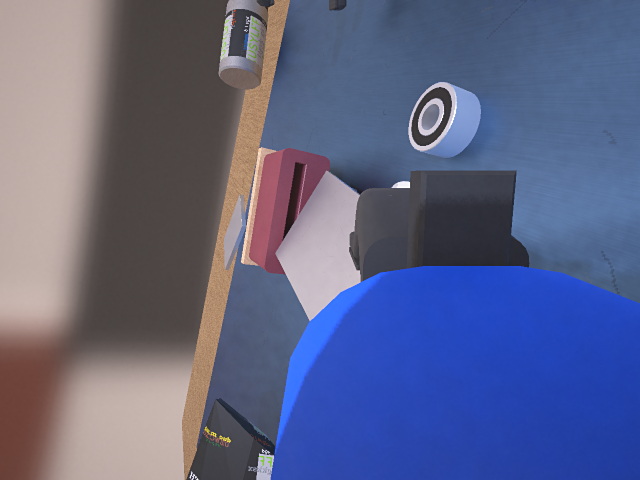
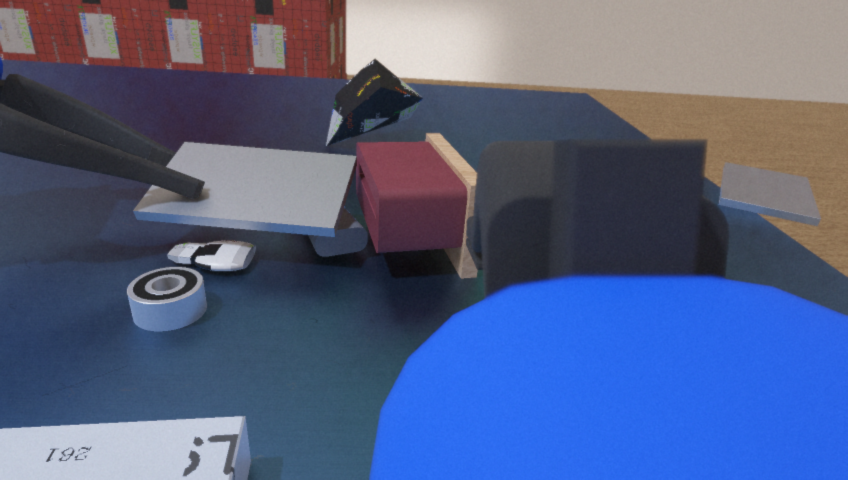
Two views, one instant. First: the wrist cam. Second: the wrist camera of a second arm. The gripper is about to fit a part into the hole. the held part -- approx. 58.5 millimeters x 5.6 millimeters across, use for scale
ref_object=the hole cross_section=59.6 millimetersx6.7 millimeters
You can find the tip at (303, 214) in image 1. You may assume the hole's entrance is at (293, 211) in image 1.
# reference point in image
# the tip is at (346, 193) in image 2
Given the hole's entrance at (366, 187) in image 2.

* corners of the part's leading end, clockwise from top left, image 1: (326, 170), (333, 174), (282, 256), (275, 253)
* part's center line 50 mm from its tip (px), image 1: (334, 253)
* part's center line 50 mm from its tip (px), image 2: (249, 185)
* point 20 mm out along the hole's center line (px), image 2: (326, 188)
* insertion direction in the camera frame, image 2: [0.97, -0.06, 0.24]
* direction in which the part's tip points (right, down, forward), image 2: [1.00, 0.09, -0.04]
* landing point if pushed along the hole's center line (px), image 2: (366, 192)
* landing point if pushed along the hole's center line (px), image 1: (298, 213)

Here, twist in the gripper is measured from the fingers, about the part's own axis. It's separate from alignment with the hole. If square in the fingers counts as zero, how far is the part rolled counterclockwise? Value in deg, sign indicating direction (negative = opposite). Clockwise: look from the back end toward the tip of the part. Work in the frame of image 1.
-28.3

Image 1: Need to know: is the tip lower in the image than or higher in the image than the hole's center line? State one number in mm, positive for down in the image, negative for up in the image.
1

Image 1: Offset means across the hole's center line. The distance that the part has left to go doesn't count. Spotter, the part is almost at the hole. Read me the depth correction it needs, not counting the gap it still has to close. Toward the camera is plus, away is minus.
+3 mm

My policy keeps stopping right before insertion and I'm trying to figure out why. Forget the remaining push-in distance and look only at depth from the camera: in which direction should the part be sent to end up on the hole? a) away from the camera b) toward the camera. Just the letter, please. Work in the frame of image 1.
b

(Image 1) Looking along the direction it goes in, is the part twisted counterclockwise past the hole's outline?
No.

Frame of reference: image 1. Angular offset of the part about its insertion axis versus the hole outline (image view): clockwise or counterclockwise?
clockwise

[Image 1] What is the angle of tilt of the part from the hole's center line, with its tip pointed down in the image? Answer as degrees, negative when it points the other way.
-18.2

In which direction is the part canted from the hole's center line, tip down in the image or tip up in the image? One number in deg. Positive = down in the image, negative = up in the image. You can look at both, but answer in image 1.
-18.2

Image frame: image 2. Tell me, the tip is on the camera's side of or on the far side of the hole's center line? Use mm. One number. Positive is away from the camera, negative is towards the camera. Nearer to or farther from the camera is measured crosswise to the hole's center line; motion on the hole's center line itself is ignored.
2

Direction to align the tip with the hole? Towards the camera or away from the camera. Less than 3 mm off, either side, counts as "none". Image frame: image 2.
none
